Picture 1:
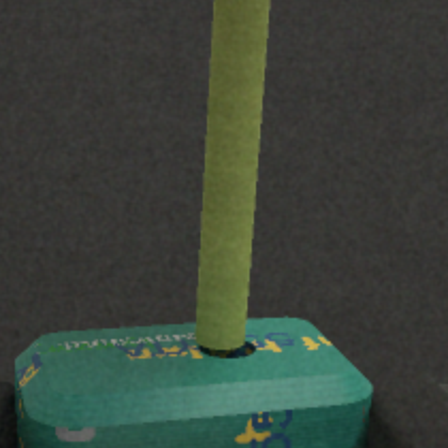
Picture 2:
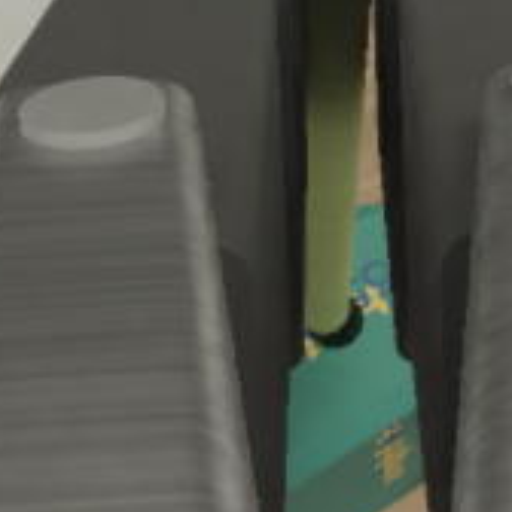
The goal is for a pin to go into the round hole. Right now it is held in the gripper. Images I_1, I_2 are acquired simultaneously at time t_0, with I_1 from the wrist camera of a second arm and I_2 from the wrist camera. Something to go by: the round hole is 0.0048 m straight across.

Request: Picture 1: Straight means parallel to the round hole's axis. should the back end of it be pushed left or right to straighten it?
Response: left
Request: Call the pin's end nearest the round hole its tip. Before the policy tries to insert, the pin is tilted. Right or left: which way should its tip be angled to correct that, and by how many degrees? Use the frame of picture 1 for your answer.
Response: Right, 2 degrees
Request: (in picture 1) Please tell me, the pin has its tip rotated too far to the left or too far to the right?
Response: Too far to the left.
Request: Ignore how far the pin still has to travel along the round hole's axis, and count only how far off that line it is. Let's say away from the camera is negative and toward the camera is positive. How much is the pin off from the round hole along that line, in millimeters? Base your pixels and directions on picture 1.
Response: -1.2 mm
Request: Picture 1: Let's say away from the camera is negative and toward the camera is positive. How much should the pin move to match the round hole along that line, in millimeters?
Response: +1.2 mm
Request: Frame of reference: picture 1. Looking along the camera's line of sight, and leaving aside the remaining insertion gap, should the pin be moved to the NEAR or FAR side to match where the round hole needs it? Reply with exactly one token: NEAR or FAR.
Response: NEAR
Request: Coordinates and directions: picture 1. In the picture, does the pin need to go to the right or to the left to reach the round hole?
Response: It needs to go to the right.
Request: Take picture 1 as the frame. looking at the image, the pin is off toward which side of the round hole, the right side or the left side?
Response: the left side
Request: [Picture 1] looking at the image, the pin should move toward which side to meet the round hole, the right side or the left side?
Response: the right side
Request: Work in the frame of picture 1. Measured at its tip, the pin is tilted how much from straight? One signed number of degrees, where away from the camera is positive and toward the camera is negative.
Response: +2°
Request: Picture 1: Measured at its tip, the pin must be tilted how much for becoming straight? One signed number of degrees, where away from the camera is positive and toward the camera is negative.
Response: -2°
